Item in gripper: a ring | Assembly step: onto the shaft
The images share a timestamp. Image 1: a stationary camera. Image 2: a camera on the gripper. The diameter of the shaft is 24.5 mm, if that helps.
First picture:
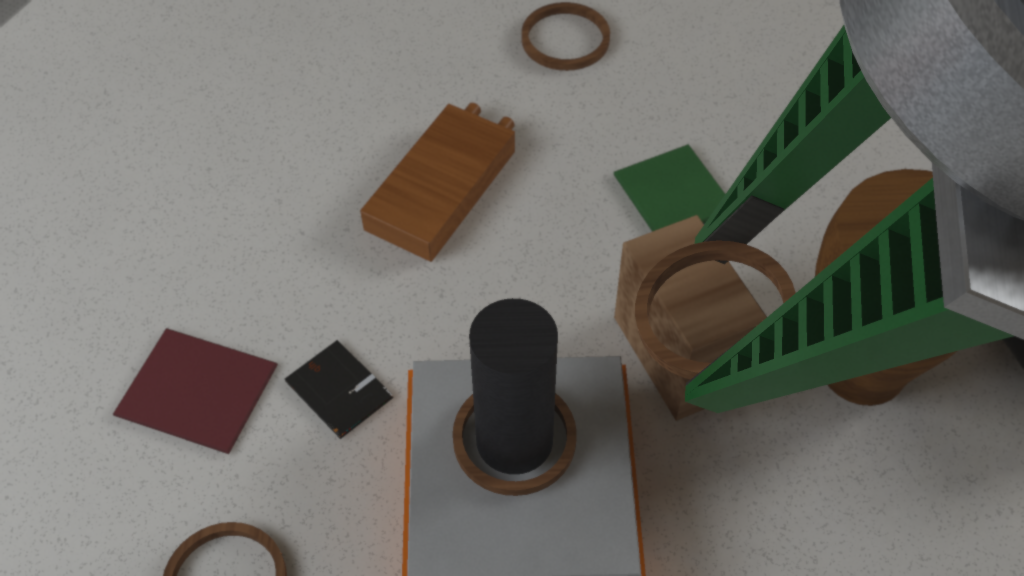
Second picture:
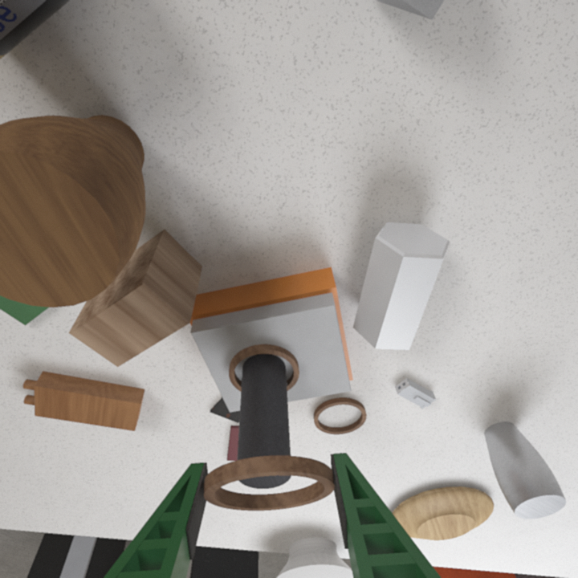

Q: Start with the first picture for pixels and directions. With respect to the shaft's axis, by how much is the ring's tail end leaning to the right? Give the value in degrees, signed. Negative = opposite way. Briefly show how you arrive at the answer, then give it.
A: Leading end at (715, 314)
10 mm back along its center line: (712, 291)
If it were straight, that would be at (721, 291)
The difference has a component of 8.6 px to the left
At about 4.21 px/mm, that's 8.6 / 4.21 = 2.0 mm
Its tail end leans asin(2.0 / 10) = 12° that way, so its leading end points to the right
Answer: -12
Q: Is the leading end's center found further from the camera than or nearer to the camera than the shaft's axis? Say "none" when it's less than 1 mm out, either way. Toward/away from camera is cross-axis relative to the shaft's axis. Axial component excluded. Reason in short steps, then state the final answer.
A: The first picture: leading end at (715, 314), shaft at (513, 335)
The second picture: leading end at (269, 478), shaft at (264, 474)
Let g be the gap along the axis, d the offset away from the first picture's camera, and s the offset to the right in the first picture
s ≈ 51.5 mm
In the first picture it looks 4.6 mm out along the axis: 0.54 g + 0.84 d - 0.13 s = 4.6
In the second picture it looks 1.0 mm out along the axis: 0.88 g + 0.04 d - 0.48 s = 1.0
Solving: g = 29.5 mm, d = -5.5 mm
Answer: nearer
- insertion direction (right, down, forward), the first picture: [0.01, 0.58, 0.82]
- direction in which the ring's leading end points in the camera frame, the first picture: [0.21, 0.57, 0.79]
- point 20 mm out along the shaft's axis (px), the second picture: (264, 522)
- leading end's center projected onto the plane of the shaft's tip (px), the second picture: (268, 399)
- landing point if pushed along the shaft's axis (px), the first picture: (700, 375)
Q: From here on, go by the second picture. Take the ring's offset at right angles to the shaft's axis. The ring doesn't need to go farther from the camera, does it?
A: Yes, it does.
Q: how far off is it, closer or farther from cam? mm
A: closer, 51.8 mm
